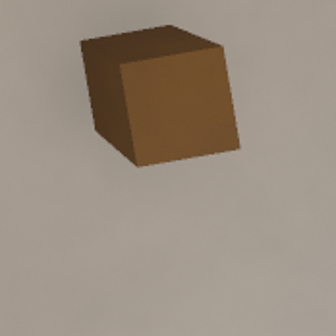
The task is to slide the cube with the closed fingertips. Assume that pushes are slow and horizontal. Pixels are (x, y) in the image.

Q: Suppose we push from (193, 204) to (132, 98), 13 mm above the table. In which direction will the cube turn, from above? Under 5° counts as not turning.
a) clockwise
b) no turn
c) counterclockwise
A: a
